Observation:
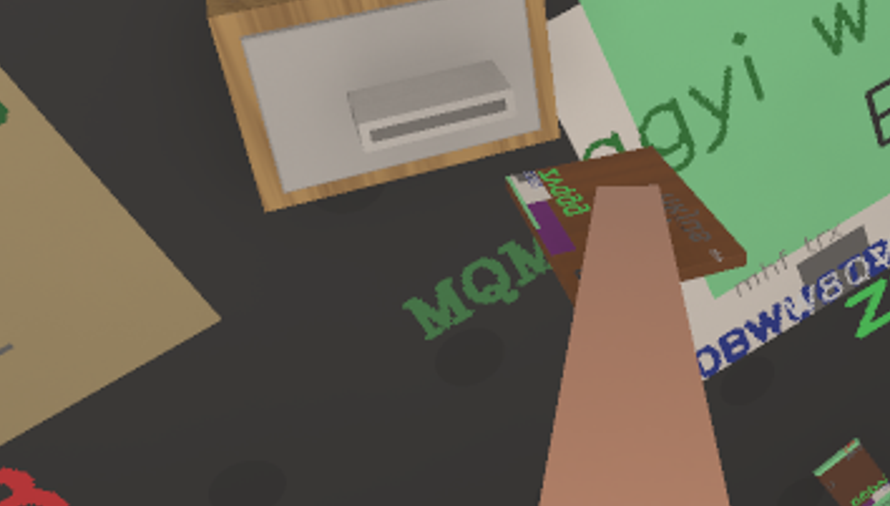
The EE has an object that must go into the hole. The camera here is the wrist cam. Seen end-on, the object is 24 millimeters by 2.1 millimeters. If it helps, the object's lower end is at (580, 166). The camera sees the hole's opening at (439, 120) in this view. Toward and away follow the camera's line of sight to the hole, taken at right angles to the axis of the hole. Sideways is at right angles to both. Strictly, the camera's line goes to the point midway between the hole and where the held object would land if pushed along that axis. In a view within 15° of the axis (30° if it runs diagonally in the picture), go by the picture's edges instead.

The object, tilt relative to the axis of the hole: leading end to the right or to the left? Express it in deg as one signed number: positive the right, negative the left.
0
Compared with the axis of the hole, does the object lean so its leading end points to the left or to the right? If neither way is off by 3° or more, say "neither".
neither
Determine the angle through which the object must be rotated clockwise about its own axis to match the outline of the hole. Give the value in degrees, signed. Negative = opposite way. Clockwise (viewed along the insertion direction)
-3
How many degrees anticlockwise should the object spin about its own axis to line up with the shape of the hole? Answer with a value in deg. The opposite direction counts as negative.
+3
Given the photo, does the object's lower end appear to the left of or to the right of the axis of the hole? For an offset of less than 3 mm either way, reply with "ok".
right
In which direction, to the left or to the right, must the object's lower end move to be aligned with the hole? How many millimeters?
15.7 mm left
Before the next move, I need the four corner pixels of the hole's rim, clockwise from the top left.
(369, 130), (505, 98), (507, 110), (371, 142)
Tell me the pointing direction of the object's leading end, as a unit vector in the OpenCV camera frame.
[-0.36, -0.44, 0.83]
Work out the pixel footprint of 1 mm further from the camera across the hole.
5.1
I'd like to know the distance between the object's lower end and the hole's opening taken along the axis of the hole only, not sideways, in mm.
29.1
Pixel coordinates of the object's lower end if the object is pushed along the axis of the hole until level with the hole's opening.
(526, 91)
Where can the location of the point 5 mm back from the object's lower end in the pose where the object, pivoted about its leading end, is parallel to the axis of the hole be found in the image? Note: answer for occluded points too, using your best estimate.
(591, 181)
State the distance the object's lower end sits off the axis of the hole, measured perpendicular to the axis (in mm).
16.2
